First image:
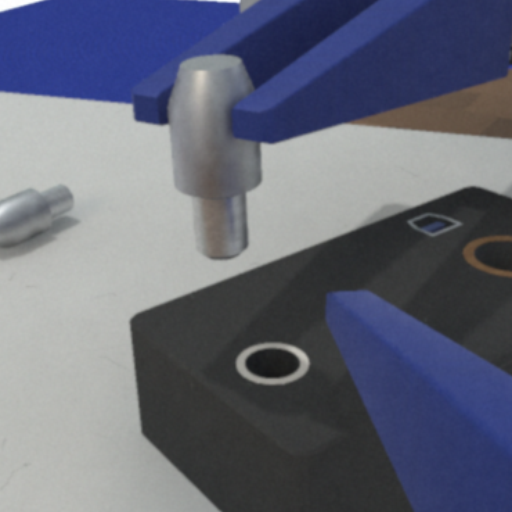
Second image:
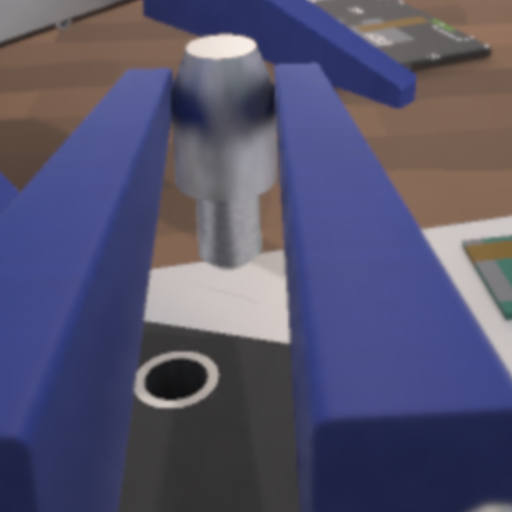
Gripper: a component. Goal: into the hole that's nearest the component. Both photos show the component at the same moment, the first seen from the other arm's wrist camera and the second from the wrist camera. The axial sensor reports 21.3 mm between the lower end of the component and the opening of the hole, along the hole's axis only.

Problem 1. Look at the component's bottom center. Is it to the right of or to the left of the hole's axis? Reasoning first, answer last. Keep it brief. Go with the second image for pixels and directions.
Bottom at (230, 257), hole at (176, 378)
Gap along the axis ≈ 21.3 mm
Pushed straight in, it lands at (236, 372)
Its miss has a component of 61.0 px to the right
Scale that way ≈ 6.2 px/mm
Offset = 61.0 / 6.2 = 9.8 mm
Final answer: right

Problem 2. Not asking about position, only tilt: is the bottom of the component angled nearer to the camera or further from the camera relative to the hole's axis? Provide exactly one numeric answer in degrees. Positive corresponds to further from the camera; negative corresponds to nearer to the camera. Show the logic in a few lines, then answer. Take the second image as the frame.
If it were straight, the component would be seen about 58° from end-on
It's seen about 58° from end-on
Its top leans 58 - 58 = 0°
Final answer: 0
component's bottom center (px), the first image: (222, 251)
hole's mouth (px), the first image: (272, 363)
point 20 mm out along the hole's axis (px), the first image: (270, 269)
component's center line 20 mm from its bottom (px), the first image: (216, 148)
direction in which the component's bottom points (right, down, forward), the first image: [0.08, 0.90, 0.44]
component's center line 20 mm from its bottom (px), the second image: (225, 140)
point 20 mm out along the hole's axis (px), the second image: (167, 271)
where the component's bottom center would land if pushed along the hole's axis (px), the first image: (227, 349)
